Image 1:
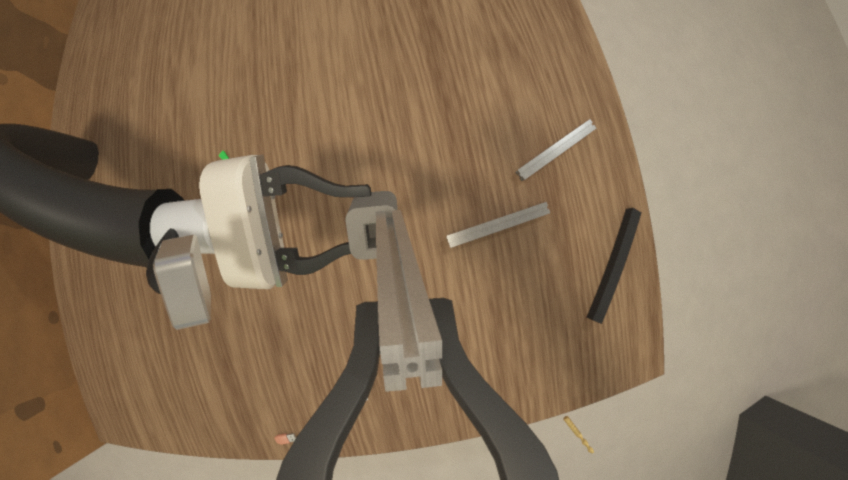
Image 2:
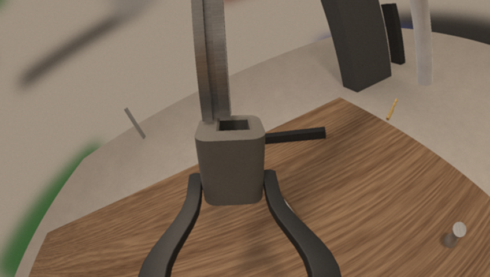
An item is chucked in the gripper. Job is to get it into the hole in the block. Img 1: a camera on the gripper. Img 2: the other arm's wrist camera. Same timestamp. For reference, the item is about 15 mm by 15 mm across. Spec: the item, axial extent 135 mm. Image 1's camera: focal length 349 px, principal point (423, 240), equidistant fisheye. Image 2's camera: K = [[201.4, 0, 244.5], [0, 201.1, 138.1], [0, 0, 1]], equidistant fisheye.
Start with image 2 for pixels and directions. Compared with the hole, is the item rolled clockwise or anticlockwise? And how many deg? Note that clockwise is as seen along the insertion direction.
clockwise, 2 degrees
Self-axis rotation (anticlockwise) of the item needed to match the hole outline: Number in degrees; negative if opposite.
2
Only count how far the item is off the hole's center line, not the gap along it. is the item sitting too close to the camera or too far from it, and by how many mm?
too far from the camera, 7.2 mm
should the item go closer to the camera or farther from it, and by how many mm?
closer to the camera, 7.2 mm
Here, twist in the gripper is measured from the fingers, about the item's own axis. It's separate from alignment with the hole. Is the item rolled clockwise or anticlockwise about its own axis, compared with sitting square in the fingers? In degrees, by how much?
0 degrees
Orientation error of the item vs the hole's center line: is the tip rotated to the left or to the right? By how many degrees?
right, 2 degrees
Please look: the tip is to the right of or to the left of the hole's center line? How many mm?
left, 8.5 mm
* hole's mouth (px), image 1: (379, 236)
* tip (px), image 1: (388, 222)
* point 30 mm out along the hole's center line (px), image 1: (377, 255)
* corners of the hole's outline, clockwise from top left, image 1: (365, 225), (390, 222), (393, 246), (368, 249)
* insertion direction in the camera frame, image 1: [-0.09, -0.36, 0.93]
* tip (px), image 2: (217, 116)
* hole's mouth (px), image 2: (233, 123)
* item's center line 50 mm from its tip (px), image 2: (209, 25)
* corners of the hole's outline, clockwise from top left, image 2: (219, 118), (247, 117), (250, 128), (218, 130)
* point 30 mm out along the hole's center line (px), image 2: (231, 66)
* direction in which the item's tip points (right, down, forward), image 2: [0.06, 0.91, 0.40]
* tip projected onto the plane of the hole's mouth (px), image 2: (218, 119)
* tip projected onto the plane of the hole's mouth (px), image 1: (388, 221)
